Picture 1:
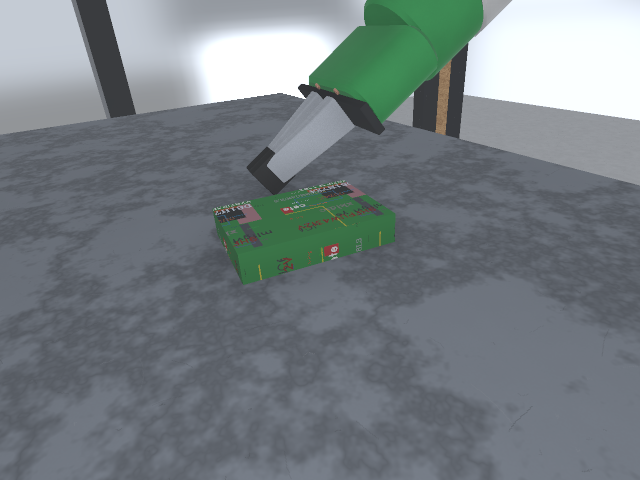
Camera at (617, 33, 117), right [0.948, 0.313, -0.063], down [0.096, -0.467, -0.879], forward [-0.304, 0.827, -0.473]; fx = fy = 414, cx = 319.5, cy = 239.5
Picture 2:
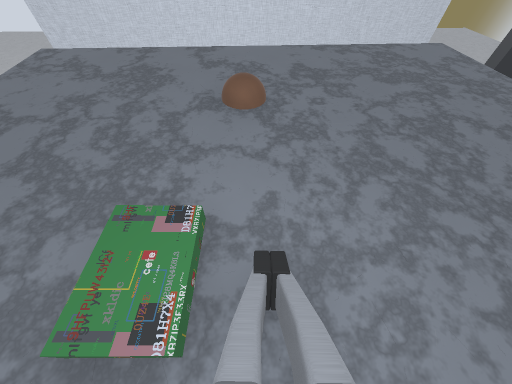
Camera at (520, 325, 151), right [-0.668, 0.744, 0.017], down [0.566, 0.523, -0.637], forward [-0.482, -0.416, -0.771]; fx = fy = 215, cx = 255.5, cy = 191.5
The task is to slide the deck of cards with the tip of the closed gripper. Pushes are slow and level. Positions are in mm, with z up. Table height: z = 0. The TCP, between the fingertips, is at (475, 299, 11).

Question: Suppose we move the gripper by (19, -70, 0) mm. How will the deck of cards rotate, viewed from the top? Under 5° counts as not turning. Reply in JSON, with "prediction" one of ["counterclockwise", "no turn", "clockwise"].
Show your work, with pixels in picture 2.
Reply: The push goes from (268, 267) to (179, 223).
In picture 2, it goes mostly left.
The center of mass is at (144, 269).
The push's line passes above the center of mass.
Pushing left, above the center of mass, turns it counterclockwise.
Answer: {"prediction": "counterclockwise"}
